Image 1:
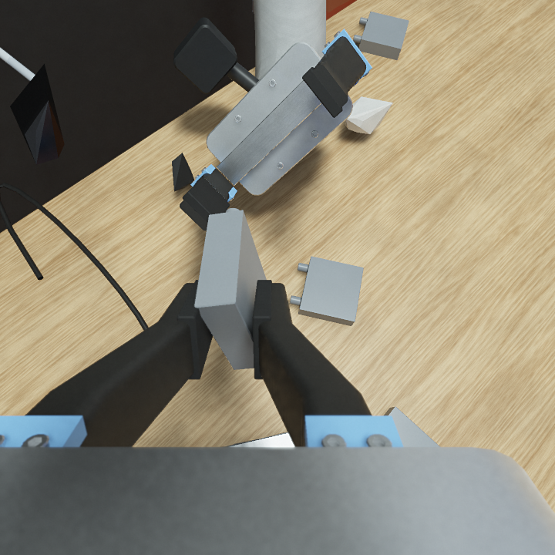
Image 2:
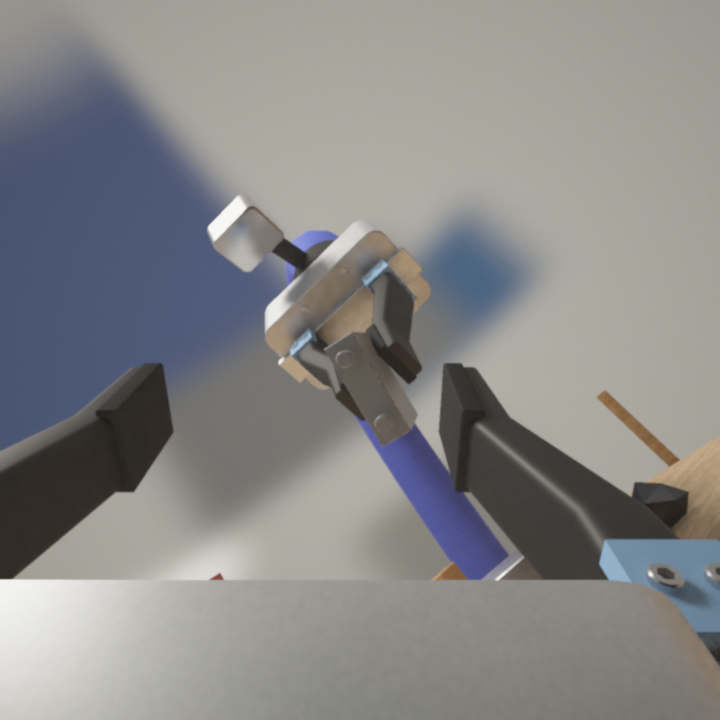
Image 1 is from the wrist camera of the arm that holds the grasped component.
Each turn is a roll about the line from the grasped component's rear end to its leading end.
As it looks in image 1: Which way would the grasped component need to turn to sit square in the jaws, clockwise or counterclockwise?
Clockwise

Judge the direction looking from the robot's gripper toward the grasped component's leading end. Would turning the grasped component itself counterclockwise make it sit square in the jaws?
No

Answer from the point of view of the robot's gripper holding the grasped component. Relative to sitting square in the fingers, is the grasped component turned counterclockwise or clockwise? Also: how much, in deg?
Counterclockwise, 11 degrees

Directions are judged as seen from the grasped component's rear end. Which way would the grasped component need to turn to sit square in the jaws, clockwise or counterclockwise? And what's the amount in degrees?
Clockwise, 11 degrees
